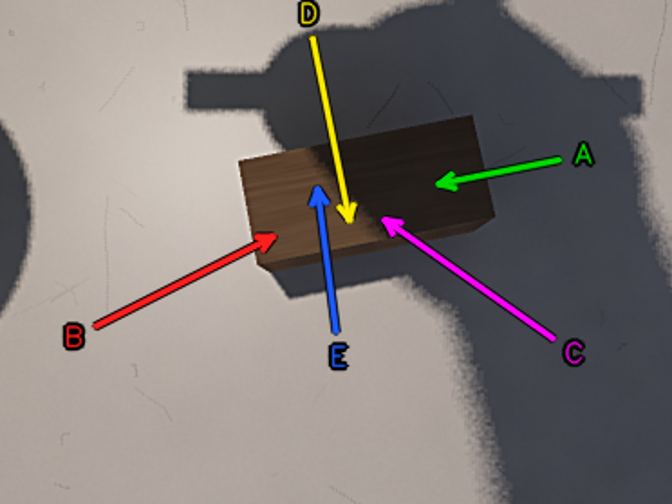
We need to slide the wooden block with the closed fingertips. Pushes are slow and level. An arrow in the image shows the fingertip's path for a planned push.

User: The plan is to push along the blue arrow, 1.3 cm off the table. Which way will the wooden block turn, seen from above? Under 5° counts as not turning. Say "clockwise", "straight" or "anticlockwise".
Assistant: clockwise
